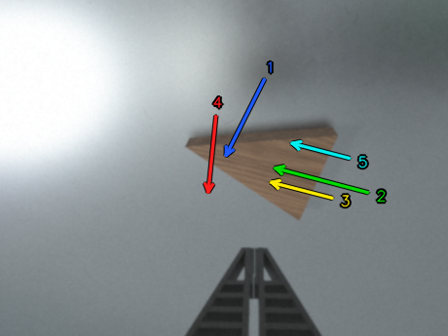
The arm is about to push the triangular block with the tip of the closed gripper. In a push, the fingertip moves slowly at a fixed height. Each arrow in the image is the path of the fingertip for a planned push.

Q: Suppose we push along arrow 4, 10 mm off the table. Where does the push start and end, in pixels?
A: From (215, 116) to (208, 191)

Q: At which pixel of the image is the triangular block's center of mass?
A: (274, 165)

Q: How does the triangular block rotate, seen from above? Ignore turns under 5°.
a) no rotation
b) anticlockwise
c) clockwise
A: b
